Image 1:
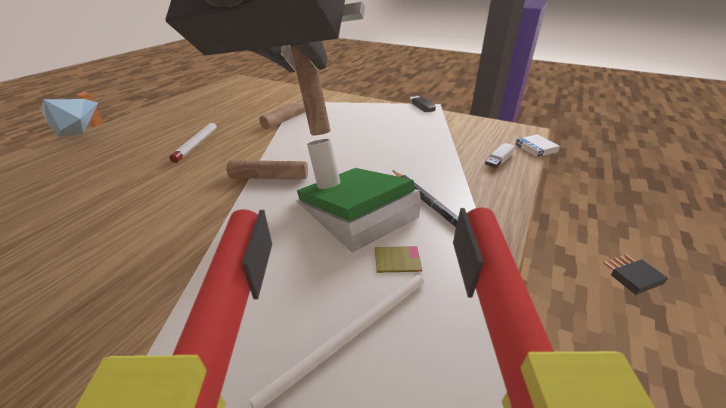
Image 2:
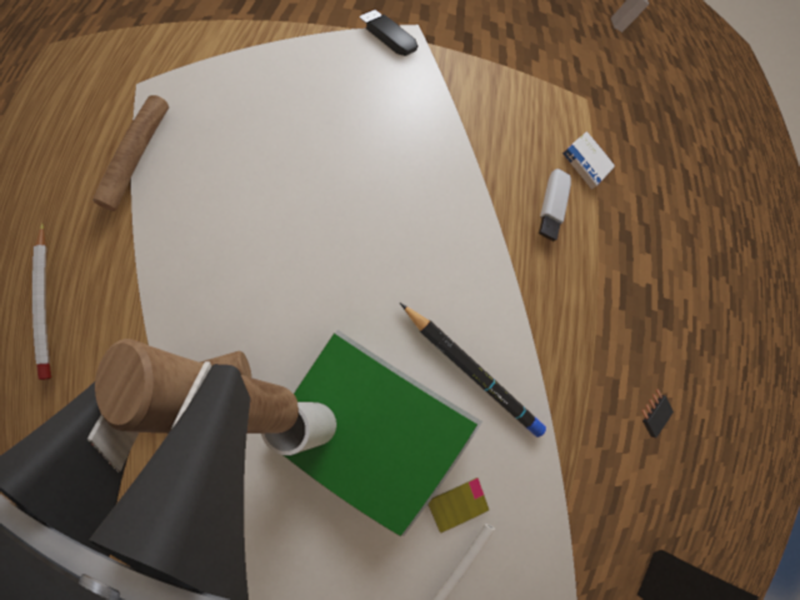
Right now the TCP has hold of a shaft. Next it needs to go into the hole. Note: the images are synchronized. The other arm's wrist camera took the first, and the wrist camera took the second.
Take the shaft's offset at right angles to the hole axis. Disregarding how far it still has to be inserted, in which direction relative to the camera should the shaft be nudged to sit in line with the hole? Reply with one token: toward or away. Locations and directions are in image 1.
toward
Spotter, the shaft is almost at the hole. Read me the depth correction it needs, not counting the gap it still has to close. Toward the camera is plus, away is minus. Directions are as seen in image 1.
+7 mm
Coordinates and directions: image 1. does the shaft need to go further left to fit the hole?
yes
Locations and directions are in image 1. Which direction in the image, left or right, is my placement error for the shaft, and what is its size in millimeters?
Right, 3 mm
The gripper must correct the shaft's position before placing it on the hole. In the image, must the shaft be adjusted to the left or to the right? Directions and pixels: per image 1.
To the left
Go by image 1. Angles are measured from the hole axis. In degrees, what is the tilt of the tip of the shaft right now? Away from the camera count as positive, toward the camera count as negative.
-2°
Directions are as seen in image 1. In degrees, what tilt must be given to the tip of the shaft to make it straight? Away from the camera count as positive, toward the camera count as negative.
+2°
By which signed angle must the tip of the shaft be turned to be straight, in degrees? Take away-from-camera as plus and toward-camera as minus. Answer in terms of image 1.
+2°
